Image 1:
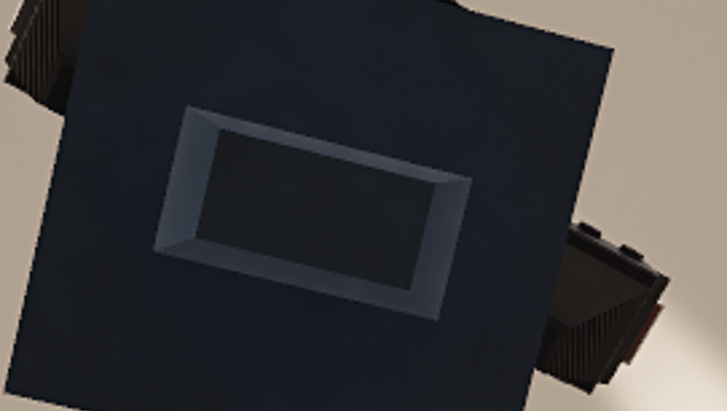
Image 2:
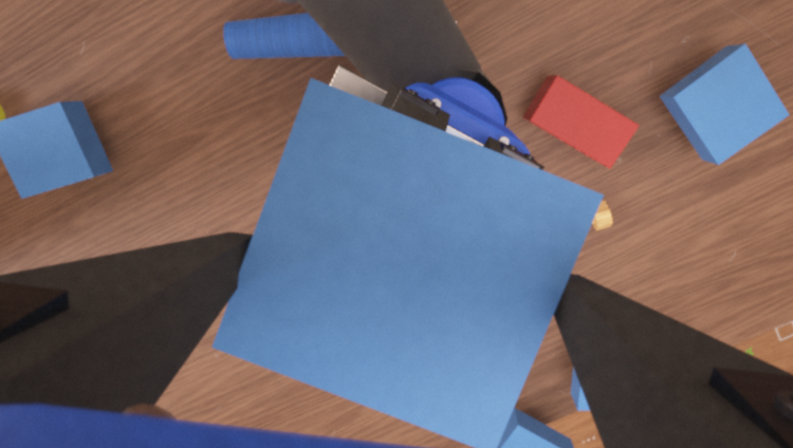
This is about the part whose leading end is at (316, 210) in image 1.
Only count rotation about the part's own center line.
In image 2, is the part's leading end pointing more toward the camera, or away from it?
Away
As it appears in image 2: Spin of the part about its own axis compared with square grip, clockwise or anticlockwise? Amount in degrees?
14° clockwise
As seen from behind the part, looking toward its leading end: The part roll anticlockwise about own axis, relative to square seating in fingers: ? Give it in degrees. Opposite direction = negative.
-14
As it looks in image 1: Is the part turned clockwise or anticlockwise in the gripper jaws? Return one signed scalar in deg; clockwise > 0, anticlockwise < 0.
-14
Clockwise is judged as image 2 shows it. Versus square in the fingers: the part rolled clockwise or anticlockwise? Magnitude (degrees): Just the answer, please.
14° clockwise
